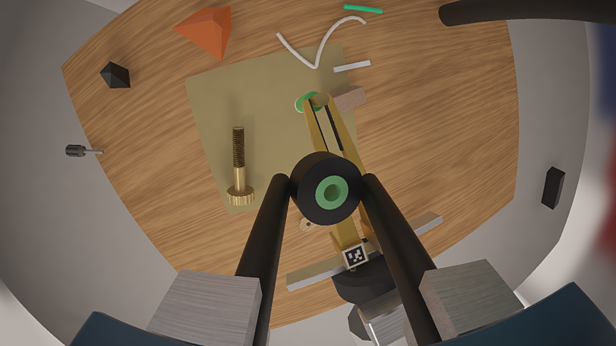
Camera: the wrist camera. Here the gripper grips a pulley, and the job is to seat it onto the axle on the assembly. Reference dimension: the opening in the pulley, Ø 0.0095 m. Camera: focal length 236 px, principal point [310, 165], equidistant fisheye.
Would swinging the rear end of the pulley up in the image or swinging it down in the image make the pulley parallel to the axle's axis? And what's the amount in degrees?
up, 1.4°
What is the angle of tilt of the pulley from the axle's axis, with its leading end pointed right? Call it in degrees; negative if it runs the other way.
-9.8
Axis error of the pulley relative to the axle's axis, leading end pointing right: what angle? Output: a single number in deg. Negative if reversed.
-9.8
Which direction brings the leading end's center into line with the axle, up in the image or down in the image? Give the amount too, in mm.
up, 48 mm
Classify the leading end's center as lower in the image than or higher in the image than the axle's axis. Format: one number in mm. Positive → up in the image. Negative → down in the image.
-48
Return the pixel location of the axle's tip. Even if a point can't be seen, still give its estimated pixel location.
[322, 99]
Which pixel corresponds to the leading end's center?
[319, 182]
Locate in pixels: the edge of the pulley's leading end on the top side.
[320, 150]
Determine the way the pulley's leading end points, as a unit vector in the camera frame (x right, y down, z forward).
[-0.33, -0.23, 0.92]
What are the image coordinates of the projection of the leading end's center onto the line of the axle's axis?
[327, 97]
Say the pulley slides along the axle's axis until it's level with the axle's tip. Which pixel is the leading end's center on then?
[315, 176]
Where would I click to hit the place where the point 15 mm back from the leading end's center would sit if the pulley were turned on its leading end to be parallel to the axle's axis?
[325, 191]
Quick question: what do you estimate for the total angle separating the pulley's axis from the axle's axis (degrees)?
9.9°
